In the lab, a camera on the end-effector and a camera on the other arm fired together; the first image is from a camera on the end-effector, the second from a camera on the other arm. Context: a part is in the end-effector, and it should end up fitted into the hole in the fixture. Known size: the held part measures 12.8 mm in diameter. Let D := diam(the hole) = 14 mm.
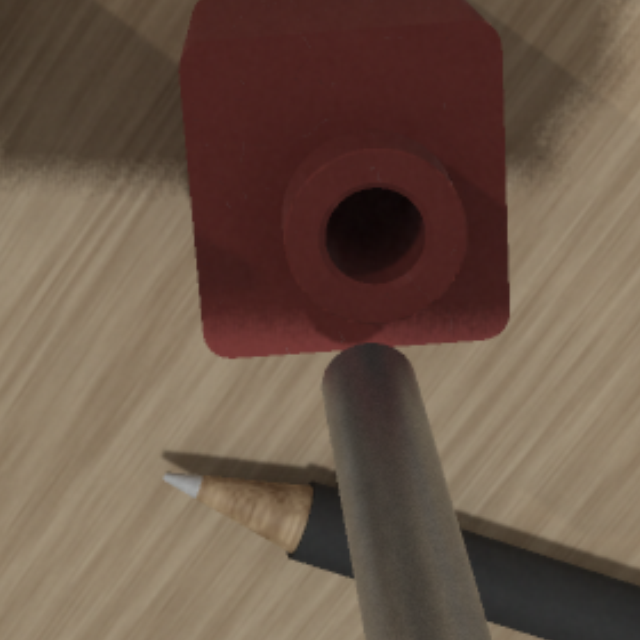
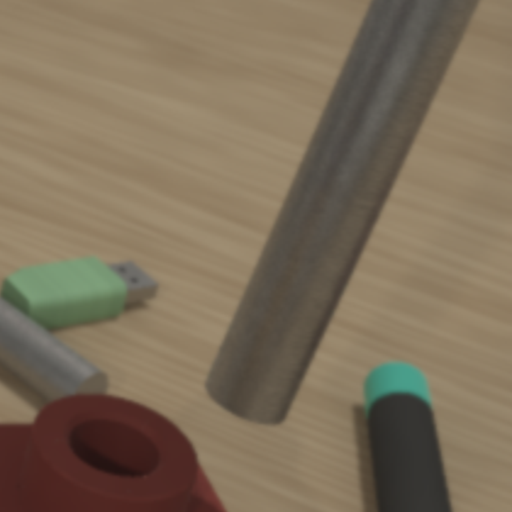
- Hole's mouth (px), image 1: (376, 238)
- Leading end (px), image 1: (368, 384)
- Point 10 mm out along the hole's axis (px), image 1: (381, 260)
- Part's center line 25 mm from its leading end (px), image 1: (392, 489)
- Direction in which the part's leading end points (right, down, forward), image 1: [-0.05, -0.43, 0.90]
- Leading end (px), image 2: (245, 399)
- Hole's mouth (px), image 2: (115, 442)
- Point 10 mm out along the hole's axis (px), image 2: (130, 388)
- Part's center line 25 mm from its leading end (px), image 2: (310, 255)
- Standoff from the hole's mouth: 10 mm
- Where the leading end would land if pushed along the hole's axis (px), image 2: (228, 453)
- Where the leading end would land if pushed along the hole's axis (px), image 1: (363, 357)

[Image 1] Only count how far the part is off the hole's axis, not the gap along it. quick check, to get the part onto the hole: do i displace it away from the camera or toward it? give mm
toward the camera, 17 mm

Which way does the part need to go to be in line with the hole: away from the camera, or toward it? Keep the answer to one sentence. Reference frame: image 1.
It needs to go toward the camera.

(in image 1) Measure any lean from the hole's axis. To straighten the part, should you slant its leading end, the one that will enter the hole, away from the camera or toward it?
away

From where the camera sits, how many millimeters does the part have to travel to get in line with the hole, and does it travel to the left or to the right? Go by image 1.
5 mm, to the right

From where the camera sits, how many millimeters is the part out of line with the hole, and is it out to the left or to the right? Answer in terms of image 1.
5 mm, to the left
